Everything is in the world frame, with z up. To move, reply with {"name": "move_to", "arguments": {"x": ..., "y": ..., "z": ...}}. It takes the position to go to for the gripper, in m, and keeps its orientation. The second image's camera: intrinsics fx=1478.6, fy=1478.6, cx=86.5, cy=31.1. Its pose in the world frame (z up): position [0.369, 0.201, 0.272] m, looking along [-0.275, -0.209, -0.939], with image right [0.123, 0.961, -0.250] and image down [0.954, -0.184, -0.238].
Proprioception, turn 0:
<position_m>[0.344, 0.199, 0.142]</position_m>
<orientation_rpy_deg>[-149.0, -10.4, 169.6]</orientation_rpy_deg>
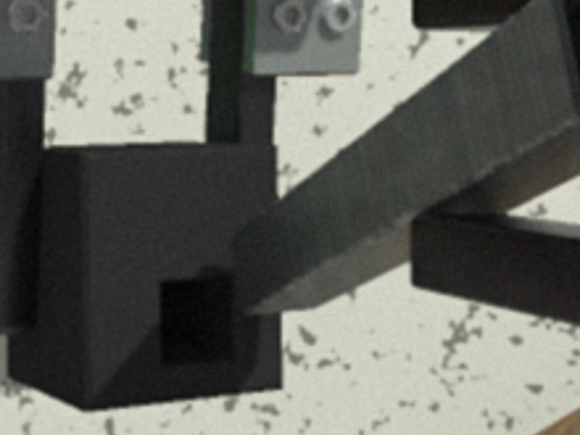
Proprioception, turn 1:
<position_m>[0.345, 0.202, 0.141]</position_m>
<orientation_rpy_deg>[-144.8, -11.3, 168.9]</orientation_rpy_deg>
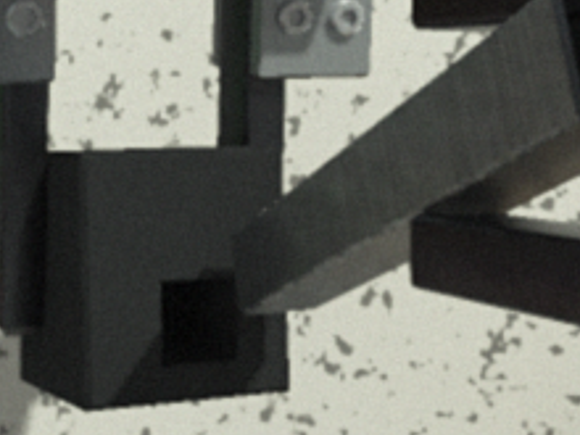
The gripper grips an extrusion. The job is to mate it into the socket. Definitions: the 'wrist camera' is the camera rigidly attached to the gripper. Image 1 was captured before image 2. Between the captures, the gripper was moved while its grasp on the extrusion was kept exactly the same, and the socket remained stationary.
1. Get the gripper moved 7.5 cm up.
{"name": "move_to", "arguments": {"x": 0.345, "y": 0.202, "z": 0.216}}
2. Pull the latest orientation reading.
[-144.8, -11.3, 168.9]
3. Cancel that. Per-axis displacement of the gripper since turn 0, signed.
[0.001, 0.003, -0.001]
